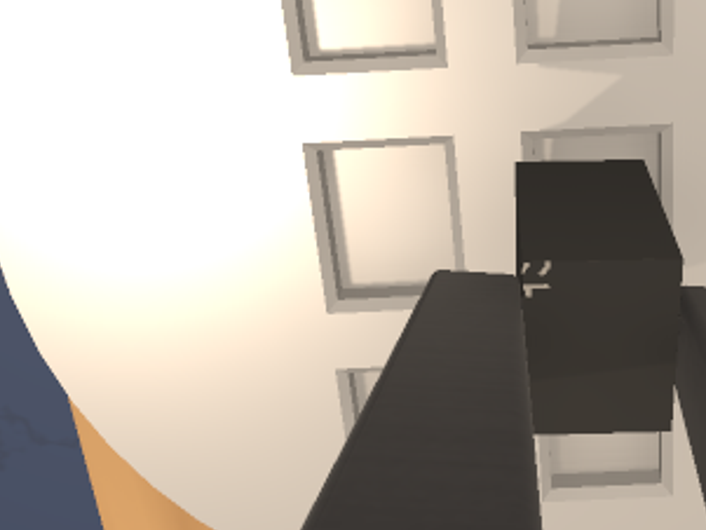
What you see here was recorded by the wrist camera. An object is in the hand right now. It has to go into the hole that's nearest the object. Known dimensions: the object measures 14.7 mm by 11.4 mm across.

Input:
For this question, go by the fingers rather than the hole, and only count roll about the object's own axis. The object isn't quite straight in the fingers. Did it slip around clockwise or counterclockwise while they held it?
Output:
It slipped around counterclockwise, 5 degrees.
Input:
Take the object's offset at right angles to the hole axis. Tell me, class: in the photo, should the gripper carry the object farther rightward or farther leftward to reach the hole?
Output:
It should carry it farther rightward.
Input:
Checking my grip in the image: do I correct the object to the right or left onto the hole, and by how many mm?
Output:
Right, 2 mm
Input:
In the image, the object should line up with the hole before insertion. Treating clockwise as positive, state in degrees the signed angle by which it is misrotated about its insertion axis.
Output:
+3°
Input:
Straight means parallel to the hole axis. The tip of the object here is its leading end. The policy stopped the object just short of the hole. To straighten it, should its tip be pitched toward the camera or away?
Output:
Its tip should be pitched away from the camera.
